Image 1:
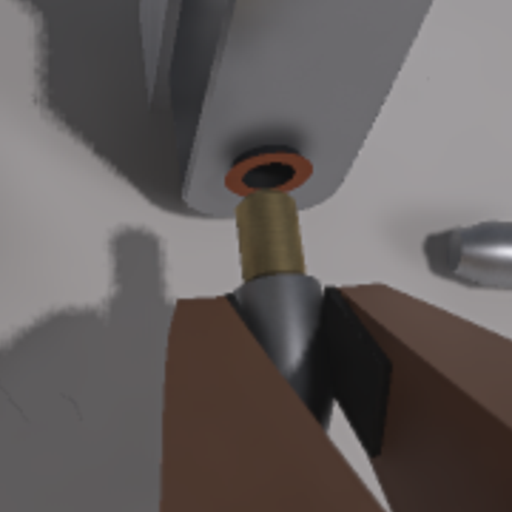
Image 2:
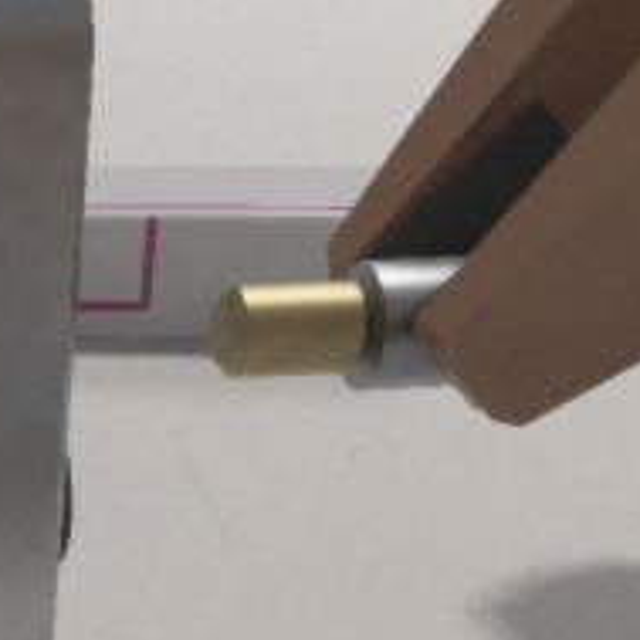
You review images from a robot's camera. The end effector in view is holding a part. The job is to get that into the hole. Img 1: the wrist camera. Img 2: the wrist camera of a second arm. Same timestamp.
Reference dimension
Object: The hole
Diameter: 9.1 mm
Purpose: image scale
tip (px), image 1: (264, 198)
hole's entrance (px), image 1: (268, 175)
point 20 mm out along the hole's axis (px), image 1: (285, 286)
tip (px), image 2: (219, 333)
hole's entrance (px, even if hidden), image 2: (51, 493)
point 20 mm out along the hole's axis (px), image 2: (239, 478)
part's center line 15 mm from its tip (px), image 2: (369, 326)
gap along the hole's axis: 13.7 mm
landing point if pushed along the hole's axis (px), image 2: (80, 343)
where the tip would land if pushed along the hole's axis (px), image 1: (251, 117)
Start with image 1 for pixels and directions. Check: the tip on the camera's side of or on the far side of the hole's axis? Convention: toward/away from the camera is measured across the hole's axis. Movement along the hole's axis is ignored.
camera's side
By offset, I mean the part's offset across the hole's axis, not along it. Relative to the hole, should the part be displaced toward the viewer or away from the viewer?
Away from the viewer
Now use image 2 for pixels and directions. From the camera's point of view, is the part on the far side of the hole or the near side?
The near side
